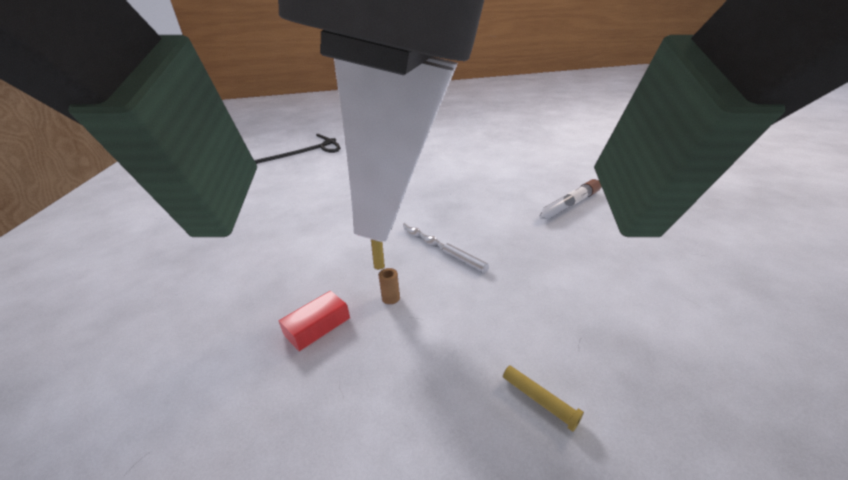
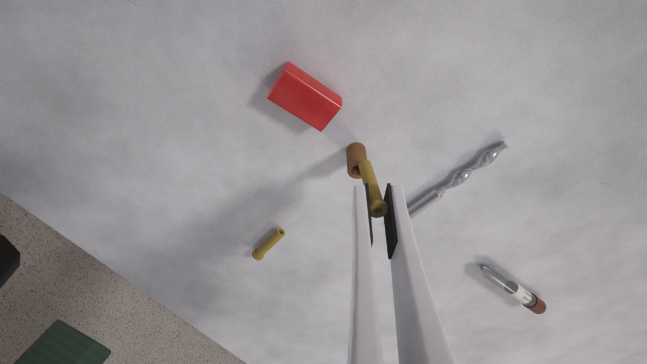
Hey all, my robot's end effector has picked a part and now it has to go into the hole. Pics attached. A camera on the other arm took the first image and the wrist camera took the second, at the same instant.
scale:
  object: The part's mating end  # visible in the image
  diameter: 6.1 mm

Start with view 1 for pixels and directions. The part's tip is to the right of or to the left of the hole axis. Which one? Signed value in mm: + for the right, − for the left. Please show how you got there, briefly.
Tip at (379, 266), hole at (387, 273)
Gap along the axis ≈ 2.1 mm
Pushed straight in, it lands at (379, 270)
Its miss has a component of 7.7 px to the left
Scale that way ≈ 1.88 px/mm
Offset = 7.7 / 1.88 = 4.1 mm
Final answer: -4.1

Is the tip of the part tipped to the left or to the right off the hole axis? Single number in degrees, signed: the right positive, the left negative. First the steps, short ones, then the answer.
Tip at (379, 266)
10 mm back along its center line: (377, 250)
If it were straight, that would be at (377, 251)
The difference has a component of 0.6 px to the right
At about 1.93 px/mm, that's 0.6 / 1.93 = 0.3 mm
Its rear end leans asin(0.3 / 10) = 2° that way, so its tip points to the left
Final answer: -2

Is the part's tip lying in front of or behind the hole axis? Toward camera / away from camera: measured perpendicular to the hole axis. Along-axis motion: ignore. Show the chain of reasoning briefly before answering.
View 1: tip at (379, 266), hole at (387, 273)
View 2: tip at (364, 164), hole at (357, 170)
Let g be the gap along the axis, d the offset away from view 1's camera, and s the offset to the right in view 1
s ≈ -4.1 mm
In view 1 it looks 4.3 mm out along the axis: 0.8 g + 0.6 d + 0.01 s = 4.3
In view 2 it looks 3.5 mm across the axis (right is positive): 0.98 d + 0.18 s = 3.5
Solving: g = 2.2 mm, d = 4.3 mm
Final answer: behind

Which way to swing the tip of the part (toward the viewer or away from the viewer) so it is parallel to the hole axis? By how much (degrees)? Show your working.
If it were straight, the part would be seen about 55° from end-on
It's seen about 60° from end-on
Its rear end leans 60 - 55 = 5° away from the viewer, so its tip points toward the viewer
Final answer: away, 5 degrees
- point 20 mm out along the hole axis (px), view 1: (383, 241)
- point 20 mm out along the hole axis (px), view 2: (360, 198)
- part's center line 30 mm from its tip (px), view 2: (378, 209)
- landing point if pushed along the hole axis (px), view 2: (364, 162)
